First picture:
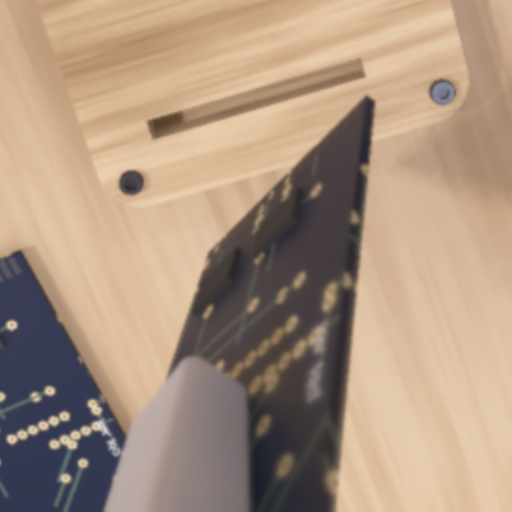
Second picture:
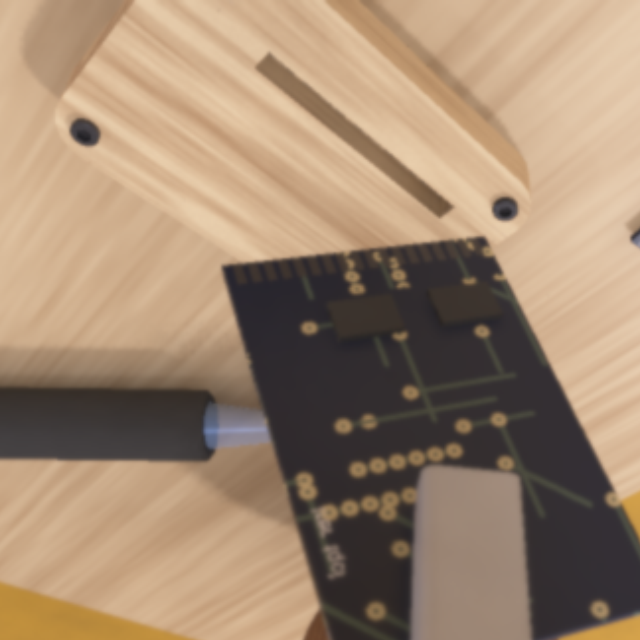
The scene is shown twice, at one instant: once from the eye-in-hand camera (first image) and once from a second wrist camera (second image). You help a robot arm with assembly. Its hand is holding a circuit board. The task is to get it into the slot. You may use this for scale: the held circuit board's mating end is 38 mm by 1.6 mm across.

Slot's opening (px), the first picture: (255, 99)
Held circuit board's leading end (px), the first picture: (285, 181)
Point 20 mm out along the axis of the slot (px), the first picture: (259, 132)
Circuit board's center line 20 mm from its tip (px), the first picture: (262, 278)
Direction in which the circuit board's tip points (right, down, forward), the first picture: [0.19, -0.46, 0.87]
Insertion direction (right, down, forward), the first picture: [-0.02, -0.20, 0.98]
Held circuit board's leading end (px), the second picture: (358, 252)
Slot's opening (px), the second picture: (362, 142)
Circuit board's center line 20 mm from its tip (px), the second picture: (402, 360)
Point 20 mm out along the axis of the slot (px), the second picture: (353, 224)
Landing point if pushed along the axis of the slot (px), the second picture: (371, 117)
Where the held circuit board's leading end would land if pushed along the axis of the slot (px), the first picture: (274, 119)
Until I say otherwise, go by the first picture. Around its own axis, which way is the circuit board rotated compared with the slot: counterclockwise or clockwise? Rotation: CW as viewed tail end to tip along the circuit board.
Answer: Counterclockwise
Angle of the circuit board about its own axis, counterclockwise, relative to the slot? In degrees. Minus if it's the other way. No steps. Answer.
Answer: 36.2
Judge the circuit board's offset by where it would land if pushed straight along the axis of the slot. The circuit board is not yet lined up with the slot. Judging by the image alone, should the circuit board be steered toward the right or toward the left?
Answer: Toward the left
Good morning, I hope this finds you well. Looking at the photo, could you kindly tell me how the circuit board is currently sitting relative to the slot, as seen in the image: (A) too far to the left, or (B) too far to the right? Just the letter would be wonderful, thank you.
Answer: B
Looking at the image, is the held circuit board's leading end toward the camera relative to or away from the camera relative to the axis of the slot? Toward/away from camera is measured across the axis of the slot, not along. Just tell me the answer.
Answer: Away
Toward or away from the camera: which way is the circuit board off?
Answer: Away from the camera
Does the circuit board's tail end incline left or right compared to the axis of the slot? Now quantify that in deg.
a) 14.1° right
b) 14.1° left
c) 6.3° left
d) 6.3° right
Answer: b
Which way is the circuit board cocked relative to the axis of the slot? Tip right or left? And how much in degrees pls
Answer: 14.1° right
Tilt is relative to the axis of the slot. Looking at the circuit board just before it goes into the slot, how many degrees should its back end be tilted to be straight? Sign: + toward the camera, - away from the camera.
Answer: +14.3°
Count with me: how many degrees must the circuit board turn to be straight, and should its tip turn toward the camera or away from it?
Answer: 14.3 degrees, away from the camera.
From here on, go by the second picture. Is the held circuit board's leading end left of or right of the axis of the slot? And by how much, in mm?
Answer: 1.1 mm right
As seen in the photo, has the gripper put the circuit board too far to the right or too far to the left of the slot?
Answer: It has put it too far to the right.
